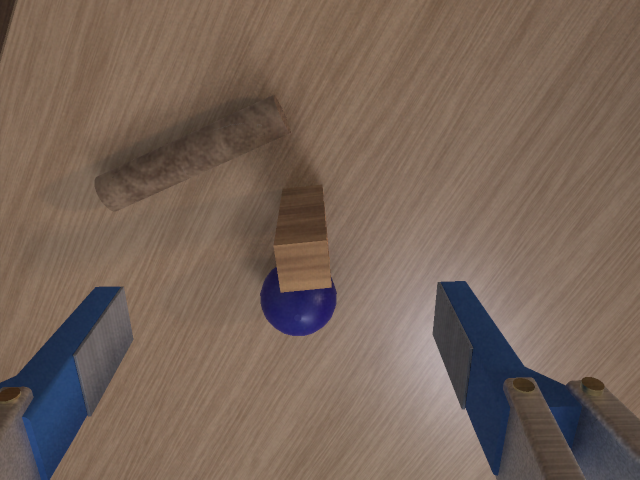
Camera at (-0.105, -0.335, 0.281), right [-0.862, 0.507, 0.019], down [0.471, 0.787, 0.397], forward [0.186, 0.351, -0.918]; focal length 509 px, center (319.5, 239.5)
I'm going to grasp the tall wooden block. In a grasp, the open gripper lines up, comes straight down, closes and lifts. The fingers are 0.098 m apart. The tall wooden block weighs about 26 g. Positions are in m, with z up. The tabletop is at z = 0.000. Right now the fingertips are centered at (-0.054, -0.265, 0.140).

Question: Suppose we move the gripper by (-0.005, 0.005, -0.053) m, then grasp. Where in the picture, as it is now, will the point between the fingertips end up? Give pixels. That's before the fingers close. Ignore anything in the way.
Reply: (305, 247)

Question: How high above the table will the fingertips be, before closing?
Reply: 0.087 m

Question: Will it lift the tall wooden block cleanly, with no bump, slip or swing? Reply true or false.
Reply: false

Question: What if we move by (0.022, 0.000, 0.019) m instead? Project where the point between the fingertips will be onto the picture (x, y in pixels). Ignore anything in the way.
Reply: (216, 378)

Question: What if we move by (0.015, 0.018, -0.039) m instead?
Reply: (279, 308)

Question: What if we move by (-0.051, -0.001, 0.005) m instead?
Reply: (429, 239)

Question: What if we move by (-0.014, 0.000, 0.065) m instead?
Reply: (324, 451)

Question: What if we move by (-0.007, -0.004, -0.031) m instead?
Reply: (297, 251)

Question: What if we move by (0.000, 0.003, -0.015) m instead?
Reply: (288, 294)

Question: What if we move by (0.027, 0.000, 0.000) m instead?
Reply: (214, 346)

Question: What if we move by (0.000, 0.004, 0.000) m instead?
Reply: (289, 319)
